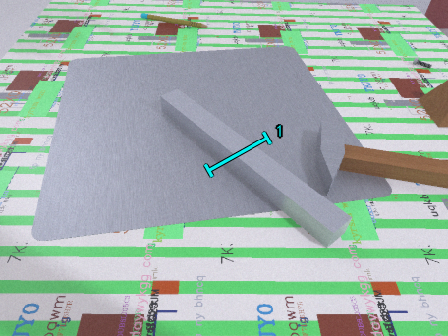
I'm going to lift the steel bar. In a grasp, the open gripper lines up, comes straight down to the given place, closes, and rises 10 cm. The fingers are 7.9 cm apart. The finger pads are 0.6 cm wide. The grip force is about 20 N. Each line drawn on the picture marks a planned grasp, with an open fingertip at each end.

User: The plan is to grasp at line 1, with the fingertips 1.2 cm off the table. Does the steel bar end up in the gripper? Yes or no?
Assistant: Yes
